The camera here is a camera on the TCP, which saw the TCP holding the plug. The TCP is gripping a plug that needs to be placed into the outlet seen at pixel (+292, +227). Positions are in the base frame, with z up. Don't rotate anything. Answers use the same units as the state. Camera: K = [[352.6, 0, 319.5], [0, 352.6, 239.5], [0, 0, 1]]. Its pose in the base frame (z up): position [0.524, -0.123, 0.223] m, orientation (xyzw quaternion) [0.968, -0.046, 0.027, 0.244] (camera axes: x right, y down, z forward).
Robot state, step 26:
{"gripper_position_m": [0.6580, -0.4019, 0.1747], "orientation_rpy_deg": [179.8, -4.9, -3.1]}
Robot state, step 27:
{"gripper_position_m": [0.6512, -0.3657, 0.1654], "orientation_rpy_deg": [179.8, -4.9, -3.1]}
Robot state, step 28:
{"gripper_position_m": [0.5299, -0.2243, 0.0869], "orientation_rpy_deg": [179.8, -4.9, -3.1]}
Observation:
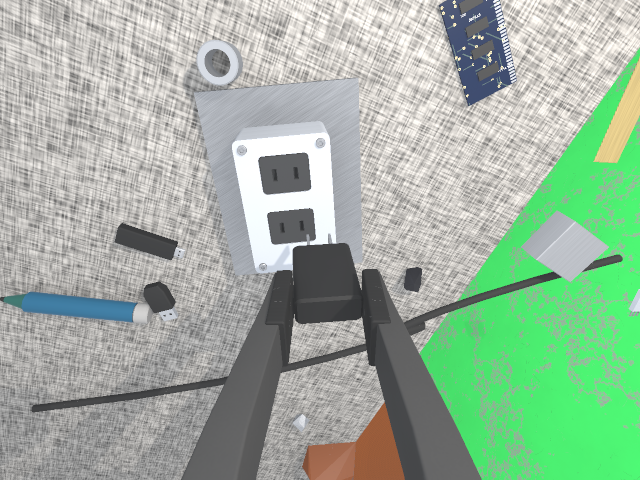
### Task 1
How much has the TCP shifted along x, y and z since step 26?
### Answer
[-0.1281, 0.1776, -0.0878]

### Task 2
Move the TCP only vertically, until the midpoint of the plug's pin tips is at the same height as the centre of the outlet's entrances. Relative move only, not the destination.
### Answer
[0.0000, 0.0000, -0.0193]
